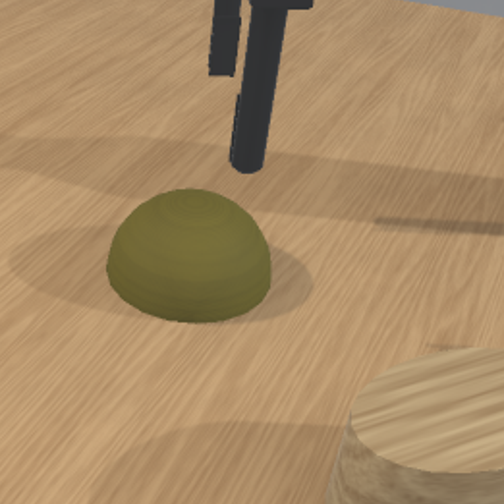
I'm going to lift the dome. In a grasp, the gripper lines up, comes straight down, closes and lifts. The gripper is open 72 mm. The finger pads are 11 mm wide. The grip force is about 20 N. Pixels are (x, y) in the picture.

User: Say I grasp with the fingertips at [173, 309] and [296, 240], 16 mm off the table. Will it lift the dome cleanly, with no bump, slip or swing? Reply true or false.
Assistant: false
